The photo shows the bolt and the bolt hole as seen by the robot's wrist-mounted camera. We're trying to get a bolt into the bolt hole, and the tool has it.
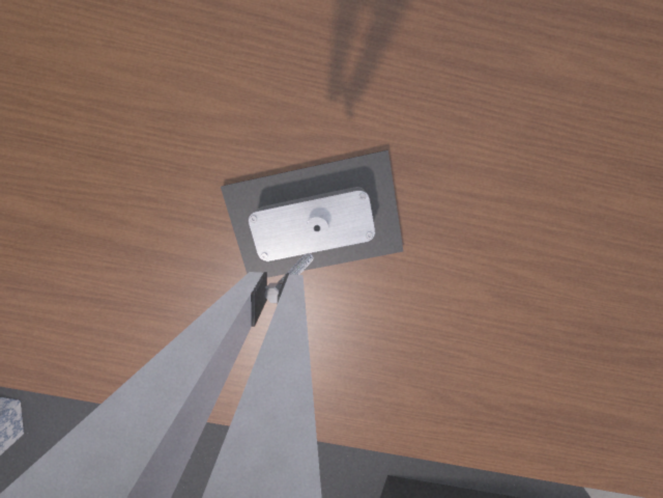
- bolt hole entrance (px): (317, 228)
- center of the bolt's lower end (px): (309, 257)
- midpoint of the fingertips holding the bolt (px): (276, 286)
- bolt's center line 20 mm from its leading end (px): (294, 272)
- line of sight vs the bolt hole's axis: 14.1°
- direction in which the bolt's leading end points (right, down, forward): [0.35, -0.41, 0.84]

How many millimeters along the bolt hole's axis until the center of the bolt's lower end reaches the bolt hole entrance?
Unclear from nearly end-on: about 68 to 97 mm. A look from the side would settle it.
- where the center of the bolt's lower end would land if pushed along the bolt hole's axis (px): (317, 224)
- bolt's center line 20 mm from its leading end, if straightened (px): (305, 268)
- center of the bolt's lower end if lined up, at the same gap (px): (308, 262)

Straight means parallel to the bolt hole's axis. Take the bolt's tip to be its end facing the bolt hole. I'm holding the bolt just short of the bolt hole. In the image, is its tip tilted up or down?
Up

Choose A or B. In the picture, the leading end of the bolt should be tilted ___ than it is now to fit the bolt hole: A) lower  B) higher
A

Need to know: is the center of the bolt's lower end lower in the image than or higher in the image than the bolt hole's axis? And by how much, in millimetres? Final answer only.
4 mm higher

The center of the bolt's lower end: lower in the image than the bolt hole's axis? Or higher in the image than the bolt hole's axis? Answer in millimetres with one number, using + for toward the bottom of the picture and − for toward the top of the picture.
-4

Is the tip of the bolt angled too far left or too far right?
Too far right

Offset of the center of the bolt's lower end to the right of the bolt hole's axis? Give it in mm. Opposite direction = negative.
0
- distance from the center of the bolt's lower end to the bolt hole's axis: 4 mm
